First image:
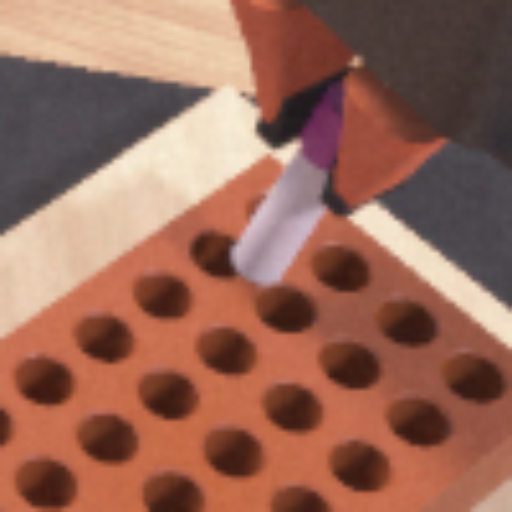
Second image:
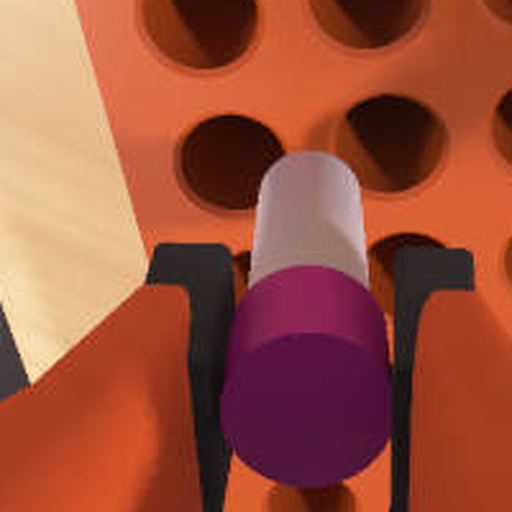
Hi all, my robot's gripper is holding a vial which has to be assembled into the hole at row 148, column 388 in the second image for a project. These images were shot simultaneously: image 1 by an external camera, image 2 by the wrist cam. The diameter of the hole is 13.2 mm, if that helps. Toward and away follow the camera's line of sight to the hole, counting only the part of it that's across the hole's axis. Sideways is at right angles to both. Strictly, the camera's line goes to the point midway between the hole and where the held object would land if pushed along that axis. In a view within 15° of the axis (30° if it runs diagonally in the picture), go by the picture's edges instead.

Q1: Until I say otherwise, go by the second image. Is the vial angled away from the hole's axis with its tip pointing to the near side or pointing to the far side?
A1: far side
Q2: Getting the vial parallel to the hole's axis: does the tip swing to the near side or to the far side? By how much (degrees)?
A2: near side, 10°
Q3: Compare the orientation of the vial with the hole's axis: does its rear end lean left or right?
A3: right
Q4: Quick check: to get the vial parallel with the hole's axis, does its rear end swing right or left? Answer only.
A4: left
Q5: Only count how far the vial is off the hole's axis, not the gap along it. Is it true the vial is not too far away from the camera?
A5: No
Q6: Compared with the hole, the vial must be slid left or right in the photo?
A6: Right
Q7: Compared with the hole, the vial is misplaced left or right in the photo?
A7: Left
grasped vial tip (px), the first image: (255, 265)
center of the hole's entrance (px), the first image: (285, 307)
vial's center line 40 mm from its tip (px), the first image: (332, 147)
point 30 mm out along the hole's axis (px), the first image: (320, 223)
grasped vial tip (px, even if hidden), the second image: (310, 196)
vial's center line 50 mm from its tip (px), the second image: (308, 395)
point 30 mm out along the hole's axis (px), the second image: (387, 283)
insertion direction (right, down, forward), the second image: [0.01, -0.58, 0.82]
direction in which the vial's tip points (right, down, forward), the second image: [-0.05, -0.42, 0.90]
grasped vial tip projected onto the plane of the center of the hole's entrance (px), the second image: (313, 169)
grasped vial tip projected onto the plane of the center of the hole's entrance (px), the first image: (248, 283)
